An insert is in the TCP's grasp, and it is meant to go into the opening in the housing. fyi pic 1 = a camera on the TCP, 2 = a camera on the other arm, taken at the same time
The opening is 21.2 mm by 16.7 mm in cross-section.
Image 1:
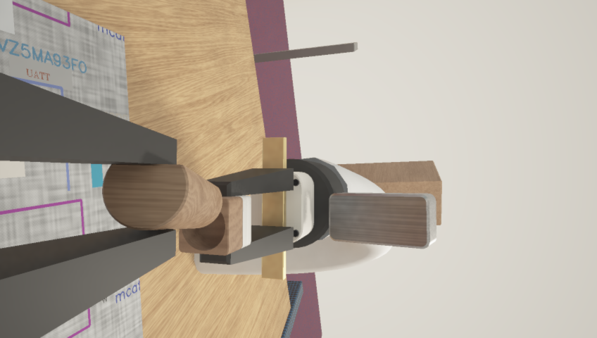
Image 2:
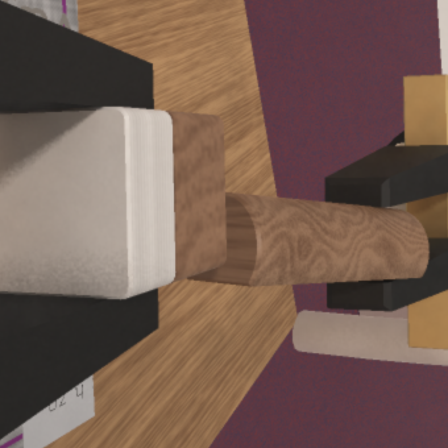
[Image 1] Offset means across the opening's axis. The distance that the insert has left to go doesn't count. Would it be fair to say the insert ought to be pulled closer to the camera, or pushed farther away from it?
pushed
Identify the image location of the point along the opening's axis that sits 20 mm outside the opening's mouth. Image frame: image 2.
(222, 184)
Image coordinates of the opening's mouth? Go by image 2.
(159, 190)
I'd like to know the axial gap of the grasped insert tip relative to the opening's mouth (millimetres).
11.4 mm
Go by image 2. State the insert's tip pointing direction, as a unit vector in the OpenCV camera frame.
[-0.57, -0.12, -0.81]
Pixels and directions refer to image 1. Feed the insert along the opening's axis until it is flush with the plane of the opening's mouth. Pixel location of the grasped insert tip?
(210, 200)
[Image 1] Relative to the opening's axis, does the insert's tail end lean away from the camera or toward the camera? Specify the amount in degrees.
Toward, 20°
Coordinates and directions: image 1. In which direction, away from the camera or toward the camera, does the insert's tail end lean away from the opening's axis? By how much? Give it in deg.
Toward, 20°
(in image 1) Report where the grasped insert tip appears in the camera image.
(196, 202)
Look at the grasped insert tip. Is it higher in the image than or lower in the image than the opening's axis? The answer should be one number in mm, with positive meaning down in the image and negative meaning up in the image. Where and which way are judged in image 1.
-10.2
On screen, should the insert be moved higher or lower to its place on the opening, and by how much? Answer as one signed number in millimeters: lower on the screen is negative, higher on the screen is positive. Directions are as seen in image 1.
-10.2 mm
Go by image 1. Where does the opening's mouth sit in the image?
(202, 225)
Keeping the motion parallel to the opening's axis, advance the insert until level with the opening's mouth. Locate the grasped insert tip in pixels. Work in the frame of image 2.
(181, 260)
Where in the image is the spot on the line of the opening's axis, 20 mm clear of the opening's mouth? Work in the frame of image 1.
(174, 233)
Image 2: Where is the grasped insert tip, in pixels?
(217, 249)
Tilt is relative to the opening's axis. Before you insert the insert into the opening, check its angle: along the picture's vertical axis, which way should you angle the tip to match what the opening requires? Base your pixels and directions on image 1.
Up
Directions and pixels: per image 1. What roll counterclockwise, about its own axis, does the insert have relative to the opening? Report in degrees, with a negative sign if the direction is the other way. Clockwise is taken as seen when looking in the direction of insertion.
0
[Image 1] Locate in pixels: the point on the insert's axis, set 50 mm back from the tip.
(153, 189)
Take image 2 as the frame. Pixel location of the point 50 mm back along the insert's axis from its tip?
(380, 250)
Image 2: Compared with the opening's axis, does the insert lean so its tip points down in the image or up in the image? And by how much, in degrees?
Up, 11°
